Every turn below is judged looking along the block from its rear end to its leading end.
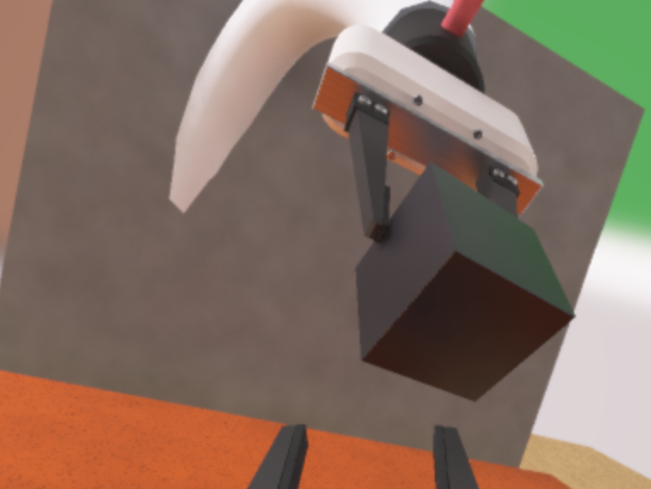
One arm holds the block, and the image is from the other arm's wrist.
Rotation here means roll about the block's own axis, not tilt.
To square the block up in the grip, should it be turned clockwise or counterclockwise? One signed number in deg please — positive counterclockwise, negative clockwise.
-8

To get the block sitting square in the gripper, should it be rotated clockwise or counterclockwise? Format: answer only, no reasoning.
clockwise
